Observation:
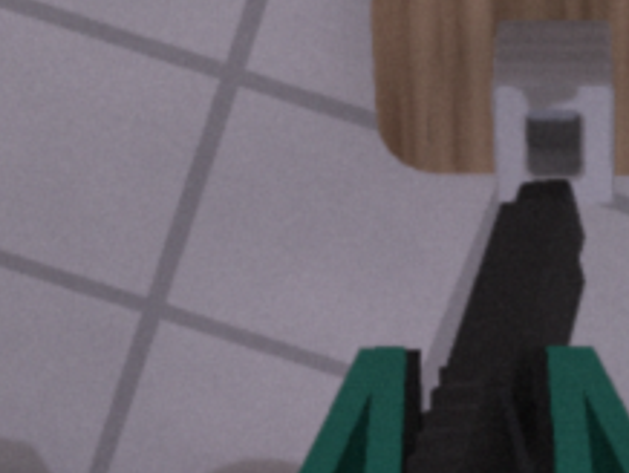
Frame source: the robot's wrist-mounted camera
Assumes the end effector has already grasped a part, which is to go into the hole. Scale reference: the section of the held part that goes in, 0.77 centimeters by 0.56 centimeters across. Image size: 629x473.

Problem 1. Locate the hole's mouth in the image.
(553, 145)
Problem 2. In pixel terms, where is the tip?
(552, 211)
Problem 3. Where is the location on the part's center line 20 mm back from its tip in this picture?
(516, 332)
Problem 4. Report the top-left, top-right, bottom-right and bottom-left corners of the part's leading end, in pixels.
(517, 180), (570, 175), (587, 241), (534, 245)
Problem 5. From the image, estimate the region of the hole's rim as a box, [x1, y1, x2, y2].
[524, 112, 582, 178]
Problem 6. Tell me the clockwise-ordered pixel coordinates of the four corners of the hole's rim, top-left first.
(524, 112), (581, 112), (582, 178), (526, 177)
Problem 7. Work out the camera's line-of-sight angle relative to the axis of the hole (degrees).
32
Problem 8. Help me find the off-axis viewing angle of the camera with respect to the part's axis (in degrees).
34
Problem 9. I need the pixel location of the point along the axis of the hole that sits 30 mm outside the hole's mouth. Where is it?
(551, 318)
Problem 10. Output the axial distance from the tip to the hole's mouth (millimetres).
12
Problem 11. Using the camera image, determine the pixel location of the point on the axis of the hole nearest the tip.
(553, 211)
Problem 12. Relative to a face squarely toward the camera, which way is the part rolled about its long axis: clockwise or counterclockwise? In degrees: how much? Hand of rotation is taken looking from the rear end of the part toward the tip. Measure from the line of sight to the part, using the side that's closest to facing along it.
27° counterclockwise
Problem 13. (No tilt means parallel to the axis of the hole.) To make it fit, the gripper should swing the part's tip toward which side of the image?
Left
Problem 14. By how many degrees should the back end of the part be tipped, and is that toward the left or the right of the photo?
9°, toward the right.
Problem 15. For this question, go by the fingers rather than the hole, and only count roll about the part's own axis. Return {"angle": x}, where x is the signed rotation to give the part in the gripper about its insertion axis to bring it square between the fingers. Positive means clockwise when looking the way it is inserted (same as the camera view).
{"angle": 13}
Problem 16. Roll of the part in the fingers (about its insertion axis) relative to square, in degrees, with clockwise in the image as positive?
-13°
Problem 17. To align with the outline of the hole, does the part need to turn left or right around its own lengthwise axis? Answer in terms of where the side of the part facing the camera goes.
Right
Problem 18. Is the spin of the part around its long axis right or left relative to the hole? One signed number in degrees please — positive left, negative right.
12
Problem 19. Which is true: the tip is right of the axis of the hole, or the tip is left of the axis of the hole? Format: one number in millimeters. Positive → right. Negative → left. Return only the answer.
0
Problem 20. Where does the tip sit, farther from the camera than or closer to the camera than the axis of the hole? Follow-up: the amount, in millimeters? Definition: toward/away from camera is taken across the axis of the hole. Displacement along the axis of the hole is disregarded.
0 mm
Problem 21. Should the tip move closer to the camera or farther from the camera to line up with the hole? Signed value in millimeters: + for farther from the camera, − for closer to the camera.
0
